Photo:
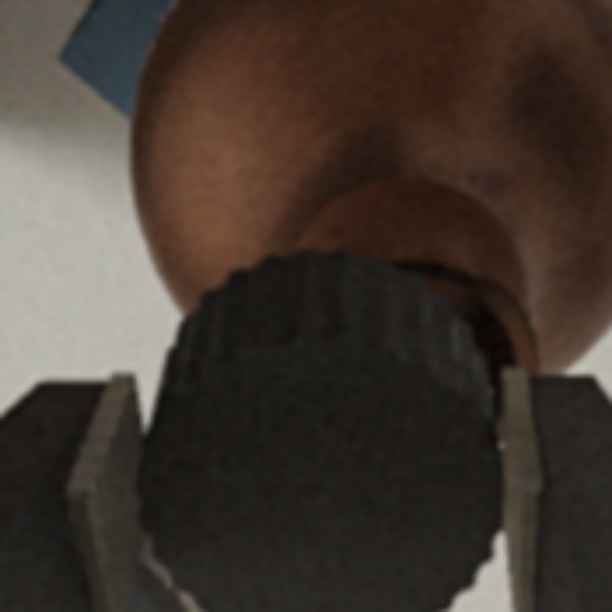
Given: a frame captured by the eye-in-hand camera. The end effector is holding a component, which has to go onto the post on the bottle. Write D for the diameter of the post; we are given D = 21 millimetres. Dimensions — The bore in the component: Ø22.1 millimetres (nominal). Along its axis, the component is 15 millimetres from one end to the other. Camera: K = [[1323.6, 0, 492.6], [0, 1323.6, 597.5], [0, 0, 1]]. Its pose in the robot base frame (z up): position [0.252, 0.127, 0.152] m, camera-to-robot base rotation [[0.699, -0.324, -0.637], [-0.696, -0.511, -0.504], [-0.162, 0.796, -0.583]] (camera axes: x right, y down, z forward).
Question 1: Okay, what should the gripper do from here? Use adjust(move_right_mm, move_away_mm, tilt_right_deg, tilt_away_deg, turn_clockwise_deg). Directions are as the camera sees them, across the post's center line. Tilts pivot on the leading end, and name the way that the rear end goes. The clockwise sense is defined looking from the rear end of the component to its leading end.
adjust(6.8, -0.3, 0, 4, 0)
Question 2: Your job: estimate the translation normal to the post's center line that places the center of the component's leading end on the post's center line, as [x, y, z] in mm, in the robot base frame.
[4.6, -4.8, -1.6]
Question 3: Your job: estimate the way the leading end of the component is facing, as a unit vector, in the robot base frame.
[-0.37, -0.04, -0.93]
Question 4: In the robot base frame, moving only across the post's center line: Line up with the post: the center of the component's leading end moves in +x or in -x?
+x
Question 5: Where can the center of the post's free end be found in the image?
[412, 373]
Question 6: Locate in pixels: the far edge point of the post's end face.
[410, 474]
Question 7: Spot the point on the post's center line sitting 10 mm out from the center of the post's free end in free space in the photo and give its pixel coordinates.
[416, 442]
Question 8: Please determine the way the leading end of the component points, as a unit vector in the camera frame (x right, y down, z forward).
[-0.08, -0.60, 0.80]
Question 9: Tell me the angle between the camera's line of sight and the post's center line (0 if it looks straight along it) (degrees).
31°
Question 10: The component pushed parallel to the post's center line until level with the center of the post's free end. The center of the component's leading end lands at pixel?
[328, 376]
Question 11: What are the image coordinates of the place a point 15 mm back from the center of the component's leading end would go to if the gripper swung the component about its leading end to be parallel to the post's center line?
[323, 518]
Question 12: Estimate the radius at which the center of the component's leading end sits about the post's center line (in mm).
6.8 mm
